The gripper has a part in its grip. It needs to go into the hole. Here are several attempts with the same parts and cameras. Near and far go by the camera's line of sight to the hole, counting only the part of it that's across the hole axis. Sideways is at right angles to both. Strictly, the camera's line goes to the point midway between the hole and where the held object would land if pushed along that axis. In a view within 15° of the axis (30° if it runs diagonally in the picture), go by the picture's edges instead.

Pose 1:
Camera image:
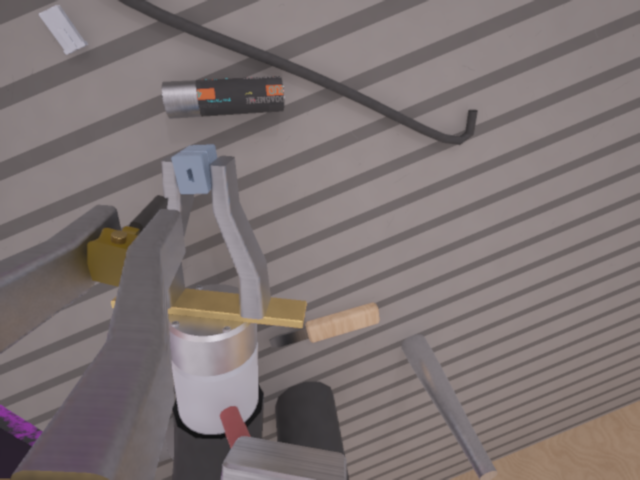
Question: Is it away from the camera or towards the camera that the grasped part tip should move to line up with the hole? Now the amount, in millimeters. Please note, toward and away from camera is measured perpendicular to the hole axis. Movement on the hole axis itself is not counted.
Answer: 4.4 mm towards
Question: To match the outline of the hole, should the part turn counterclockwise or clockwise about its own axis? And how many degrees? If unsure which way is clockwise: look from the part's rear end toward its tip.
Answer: 21 degrees counterclockwise
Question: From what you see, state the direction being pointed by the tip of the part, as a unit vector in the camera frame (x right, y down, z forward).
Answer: [0.00, -0.49, 0.87]

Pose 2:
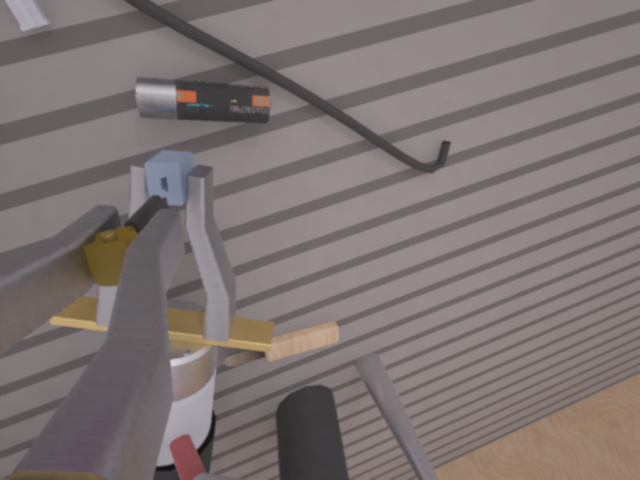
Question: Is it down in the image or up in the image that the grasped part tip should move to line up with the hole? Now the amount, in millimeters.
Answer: 7.2 mm up
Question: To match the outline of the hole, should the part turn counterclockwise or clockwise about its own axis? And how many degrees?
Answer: 7 degrees clockwise
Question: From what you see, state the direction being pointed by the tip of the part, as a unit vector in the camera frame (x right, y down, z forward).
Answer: [0.00, -0.49, 0.87]

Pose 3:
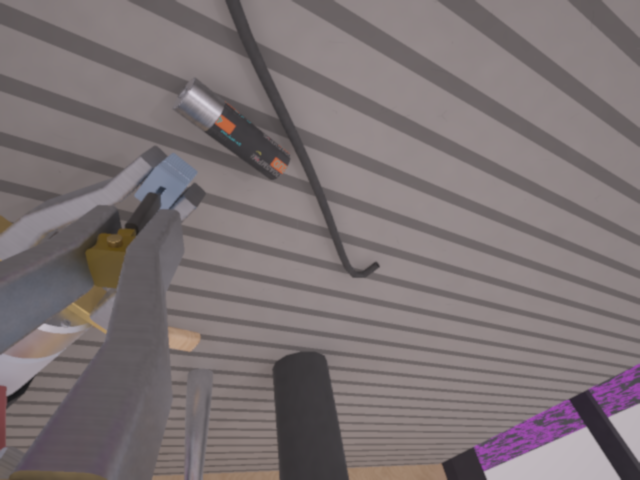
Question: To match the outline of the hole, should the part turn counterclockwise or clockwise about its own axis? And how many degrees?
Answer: 34 degrees clockwise
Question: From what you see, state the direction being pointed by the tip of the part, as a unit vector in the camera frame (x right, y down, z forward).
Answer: [-0.05, -0.55, 0.83]

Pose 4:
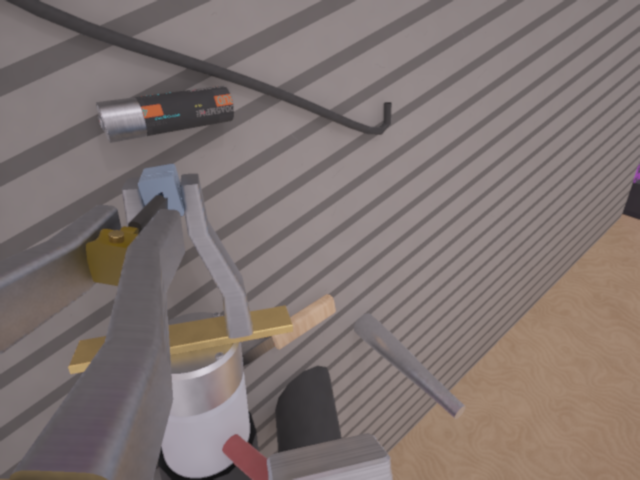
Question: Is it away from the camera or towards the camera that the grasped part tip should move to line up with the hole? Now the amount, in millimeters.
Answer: 1.0 mm away
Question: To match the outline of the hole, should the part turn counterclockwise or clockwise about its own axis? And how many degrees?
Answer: 18 degrees counterclockwise
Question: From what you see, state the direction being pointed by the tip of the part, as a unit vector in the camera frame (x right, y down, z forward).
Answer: [0.00, -0.49, 0.87]

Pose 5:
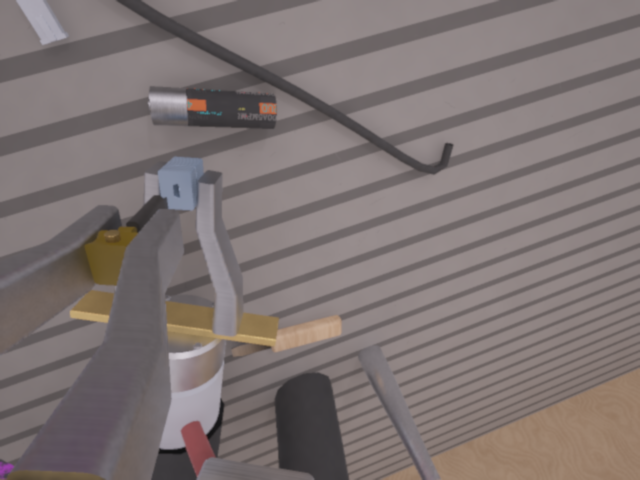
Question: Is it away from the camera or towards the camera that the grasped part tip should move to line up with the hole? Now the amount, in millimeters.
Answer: 0.0 mm
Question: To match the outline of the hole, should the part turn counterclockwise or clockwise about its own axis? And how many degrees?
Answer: 0 degrees
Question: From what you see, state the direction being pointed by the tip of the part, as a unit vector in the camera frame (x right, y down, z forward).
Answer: [0.00, -0.49, 0.87]

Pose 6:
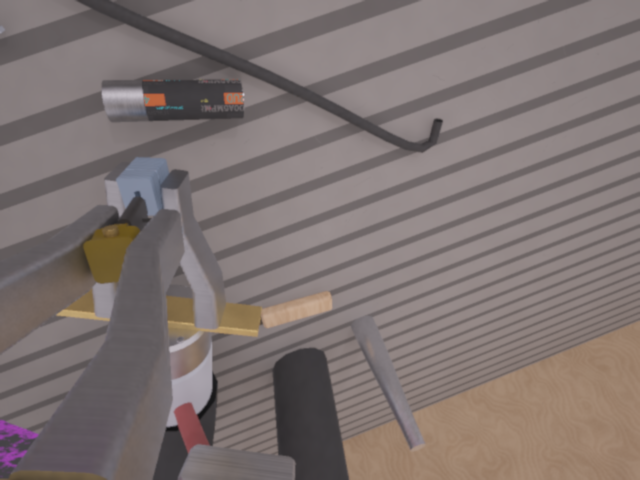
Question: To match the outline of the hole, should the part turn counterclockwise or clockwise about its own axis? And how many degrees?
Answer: 2 degrees clockwise
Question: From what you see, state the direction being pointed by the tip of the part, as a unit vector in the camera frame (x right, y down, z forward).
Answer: [-0.21, -0.43, 0.88]

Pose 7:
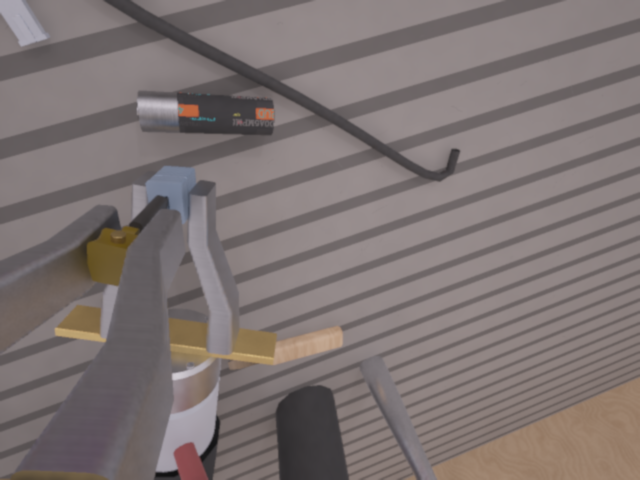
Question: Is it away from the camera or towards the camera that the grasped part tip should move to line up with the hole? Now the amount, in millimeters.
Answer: 0.1 mm away
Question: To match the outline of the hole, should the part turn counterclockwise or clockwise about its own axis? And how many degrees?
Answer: 12 degrees counterclockwise
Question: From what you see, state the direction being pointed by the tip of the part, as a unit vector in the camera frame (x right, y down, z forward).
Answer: [0.00, -0.49, 0.87]

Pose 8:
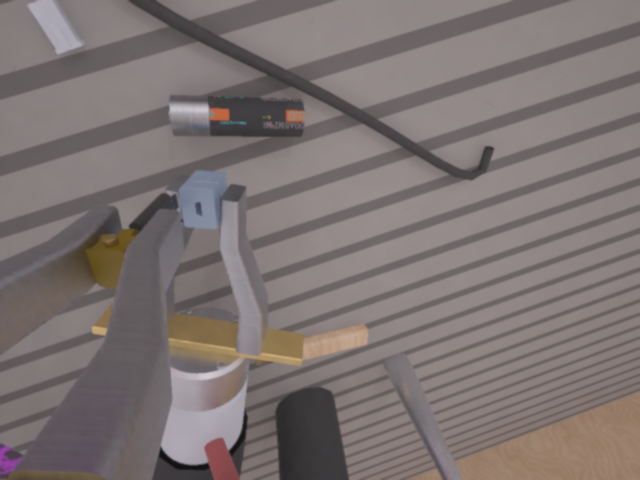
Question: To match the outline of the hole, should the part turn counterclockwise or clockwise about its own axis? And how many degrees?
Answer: 4 degrees clockwise
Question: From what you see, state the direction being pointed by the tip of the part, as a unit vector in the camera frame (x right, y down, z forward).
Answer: [0.11, -0.54, 0.83]
